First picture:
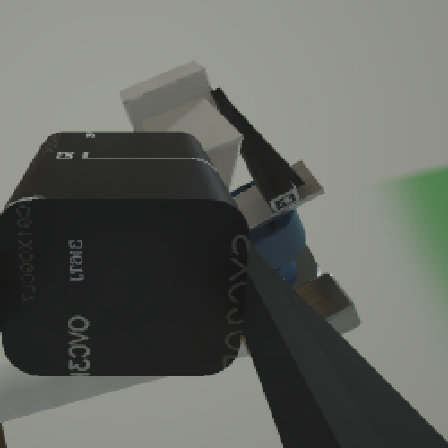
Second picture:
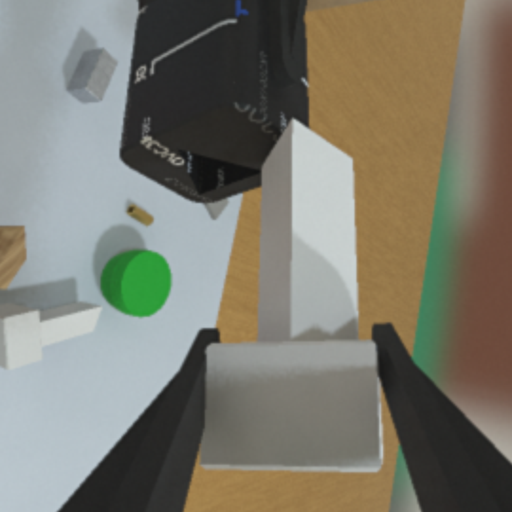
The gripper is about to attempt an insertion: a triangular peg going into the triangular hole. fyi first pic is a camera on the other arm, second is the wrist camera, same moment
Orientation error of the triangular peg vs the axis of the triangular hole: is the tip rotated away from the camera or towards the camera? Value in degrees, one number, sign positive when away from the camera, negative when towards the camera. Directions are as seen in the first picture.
+3
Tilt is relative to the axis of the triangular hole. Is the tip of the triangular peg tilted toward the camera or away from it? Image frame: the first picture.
away
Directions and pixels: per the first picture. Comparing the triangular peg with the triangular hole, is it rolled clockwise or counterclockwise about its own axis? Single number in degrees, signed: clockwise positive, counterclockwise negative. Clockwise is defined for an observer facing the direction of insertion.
+22
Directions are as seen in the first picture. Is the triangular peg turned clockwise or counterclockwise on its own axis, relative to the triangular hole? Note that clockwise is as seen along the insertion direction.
clockwise
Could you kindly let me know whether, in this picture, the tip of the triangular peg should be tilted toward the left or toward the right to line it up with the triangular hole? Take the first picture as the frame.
The tip should be tilted toward the left.
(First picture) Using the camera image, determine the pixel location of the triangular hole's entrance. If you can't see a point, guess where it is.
[107, 181]
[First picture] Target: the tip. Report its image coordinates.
[209, 176]
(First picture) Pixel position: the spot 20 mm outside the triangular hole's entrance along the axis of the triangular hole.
[108, 162]
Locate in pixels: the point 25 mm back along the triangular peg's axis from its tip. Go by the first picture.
[194, 151]
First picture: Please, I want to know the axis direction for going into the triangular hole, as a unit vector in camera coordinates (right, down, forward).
[0.00, 0.28, -0.96]
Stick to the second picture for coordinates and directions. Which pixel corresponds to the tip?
[302, 145]
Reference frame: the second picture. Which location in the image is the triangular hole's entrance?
[214, 173]
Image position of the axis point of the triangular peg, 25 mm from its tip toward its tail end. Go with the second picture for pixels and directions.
[302, 222]
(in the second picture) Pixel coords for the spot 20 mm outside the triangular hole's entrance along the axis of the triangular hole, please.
[211, 227]
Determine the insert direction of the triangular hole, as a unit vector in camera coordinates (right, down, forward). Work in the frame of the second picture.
[-0.02, -0.93, 0.36]
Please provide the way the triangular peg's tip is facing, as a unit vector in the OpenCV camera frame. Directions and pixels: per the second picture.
[0.00, -0.95, 0.31]
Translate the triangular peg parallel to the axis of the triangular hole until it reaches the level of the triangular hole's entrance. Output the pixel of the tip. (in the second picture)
[302, 143]
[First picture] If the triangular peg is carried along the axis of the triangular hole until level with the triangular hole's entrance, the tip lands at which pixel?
[210, 177]
